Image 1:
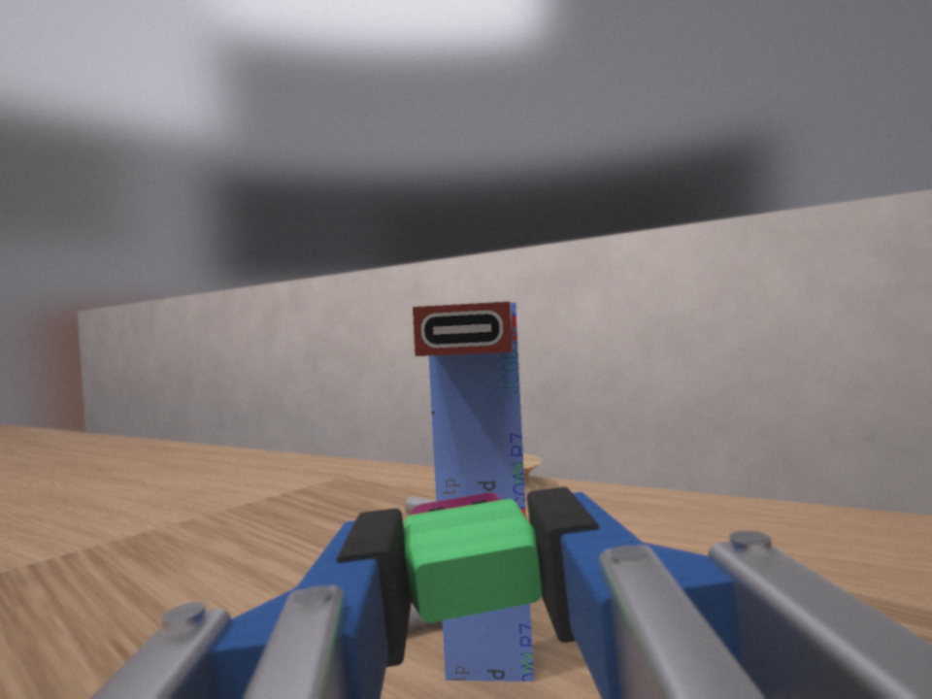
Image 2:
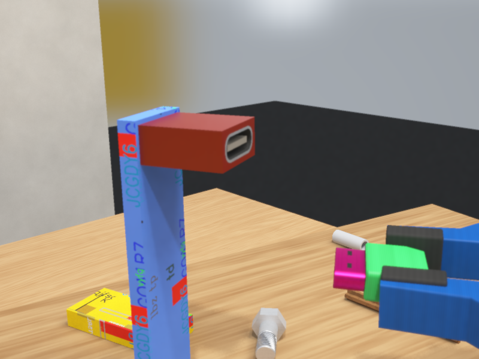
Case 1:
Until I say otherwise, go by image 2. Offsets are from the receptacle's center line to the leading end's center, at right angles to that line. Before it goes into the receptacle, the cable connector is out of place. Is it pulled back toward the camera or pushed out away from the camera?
Pushed out

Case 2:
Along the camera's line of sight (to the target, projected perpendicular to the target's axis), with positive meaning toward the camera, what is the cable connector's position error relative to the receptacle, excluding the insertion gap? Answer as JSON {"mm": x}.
{"mm": -14.4}

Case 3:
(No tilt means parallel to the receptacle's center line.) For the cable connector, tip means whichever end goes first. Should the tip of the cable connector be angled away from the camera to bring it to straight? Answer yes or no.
yes

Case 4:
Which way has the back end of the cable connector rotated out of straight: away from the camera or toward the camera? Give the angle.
Away from the camera, 13.9°

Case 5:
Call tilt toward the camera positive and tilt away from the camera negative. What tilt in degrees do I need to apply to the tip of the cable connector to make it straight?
-13.9°

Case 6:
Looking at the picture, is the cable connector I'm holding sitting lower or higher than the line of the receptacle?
lower

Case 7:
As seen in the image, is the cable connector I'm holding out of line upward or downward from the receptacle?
downward
